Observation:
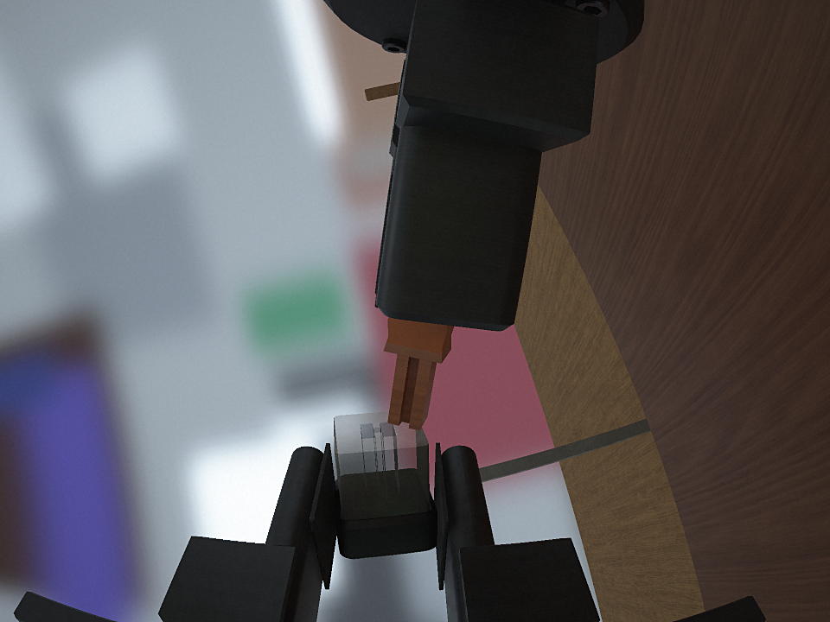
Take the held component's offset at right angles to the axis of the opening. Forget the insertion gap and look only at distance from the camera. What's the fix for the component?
Move it away from the camera.
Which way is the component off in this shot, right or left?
It's off to the right.
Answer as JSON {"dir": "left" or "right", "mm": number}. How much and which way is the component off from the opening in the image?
{"dir": "right", "mm": 6}
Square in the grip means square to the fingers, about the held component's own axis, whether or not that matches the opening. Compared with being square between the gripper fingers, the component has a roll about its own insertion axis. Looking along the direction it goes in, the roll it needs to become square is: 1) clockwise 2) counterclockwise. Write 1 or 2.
2
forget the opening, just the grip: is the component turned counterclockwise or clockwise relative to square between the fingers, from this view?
clockwise
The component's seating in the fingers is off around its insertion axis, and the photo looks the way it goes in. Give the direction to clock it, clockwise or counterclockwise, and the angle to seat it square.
counterclockwise, 18.8°
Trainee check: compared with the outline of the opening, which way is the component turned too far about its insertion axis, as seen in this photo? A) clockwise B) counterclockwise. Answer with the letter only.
A
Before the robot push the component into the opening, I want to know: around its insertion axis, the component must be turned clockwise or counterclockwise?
Counterclockwise
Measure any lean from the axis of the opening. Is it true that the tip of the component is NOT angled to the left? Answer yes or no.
no
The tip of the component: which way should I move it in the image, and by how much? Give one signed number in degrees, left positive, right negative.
-10.2°
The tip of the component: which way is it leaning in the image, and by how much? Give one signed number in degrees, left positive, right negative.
10.2°
